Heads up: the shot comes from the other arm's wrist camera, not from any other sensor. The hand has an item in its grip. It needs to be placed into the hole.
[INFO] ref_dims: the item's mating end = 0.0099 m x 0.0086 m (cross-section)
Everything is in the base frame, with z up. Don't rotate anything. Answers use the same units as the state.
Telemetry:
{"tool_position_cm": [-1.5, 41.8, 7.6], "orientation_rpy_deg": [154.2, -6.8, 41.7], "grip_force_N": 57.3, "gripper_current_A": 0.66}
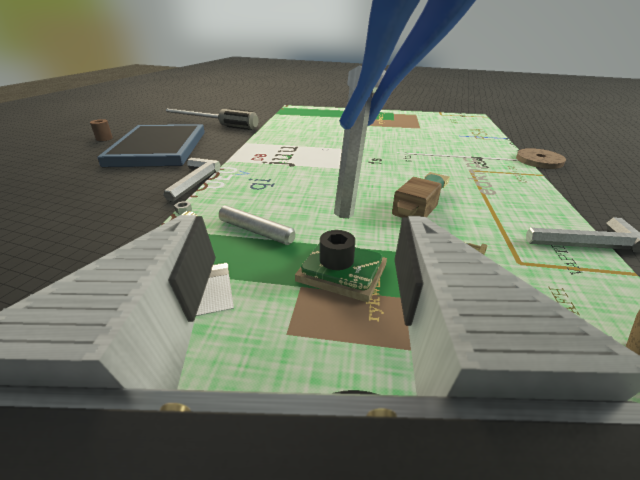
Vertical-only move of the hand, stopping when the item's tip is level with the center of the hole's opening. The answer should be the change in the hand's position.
[0.0, 0.0, -1.3]
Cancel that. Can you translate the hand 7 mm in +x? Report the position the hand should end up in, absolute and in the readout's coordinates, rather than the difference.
[-0.8, 41.8, 7.6]
